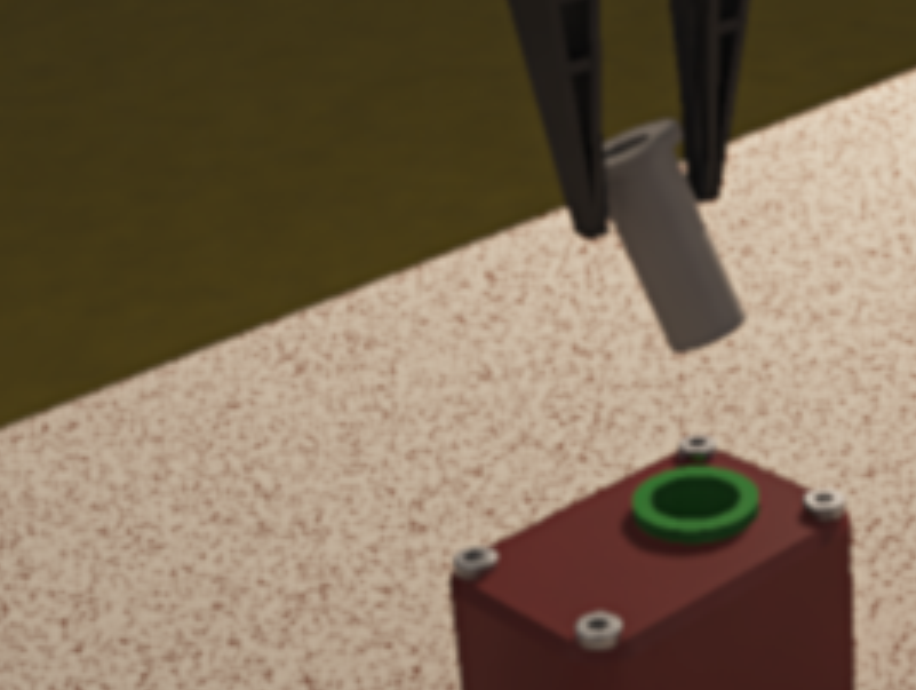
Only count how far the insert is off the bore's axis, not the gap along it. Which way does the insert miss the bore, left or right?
right
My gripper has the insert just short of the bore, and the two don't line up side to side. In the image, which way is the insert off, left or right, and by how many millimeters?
Right, 3.6 mm
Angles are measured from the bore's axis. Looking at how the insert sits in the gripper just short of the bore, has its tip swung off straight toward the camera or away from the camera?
Its tip has swung 7° toward the camera.
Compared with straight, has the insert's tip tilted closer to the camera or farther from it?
Closer to the camera.
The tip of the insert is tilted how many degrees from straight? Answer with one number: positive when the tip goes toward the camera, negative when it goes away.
+7°
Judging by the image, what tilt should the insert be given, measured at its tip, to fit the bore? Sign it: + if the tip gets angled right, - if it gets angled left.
-20°
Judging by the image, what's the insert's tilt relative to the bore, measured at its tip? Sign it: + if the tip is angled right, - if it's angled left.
20°
